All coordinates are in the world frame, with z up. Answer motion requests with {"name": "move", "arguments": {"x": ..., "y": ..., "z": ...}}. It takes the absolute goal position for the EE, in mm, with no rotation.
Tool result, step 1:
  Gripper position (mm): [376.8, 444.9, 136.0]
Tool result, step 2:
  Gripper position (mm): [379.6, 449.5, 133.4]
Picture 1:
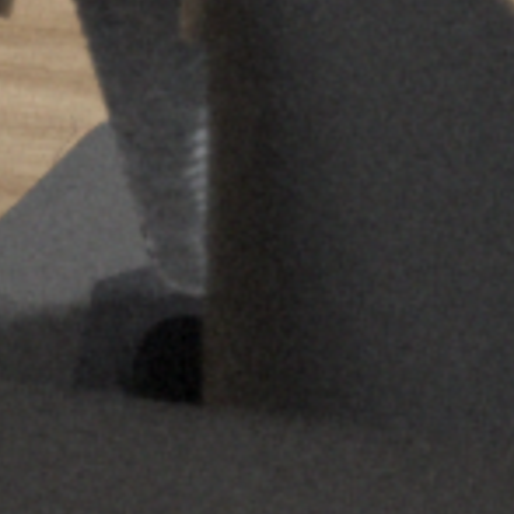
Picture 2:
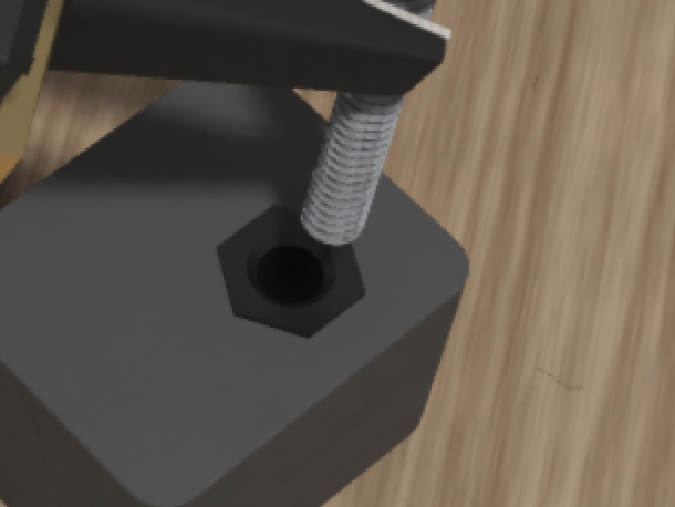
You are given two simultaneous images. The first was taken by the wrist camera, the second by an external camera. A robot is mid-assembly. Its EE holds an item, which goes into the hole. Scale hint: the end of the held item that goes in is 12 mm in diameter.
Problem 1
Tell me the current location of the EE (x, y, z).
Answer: [379.6, 449.5, 133.4]
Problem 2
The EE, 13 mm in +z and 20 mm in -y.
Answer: {"name": "move", "arguments": {"x": 379.6, "y": 429.5, "z": 146.4}}
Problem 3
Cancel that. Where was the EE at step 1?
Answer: [376.8, 444.9, 136.0]
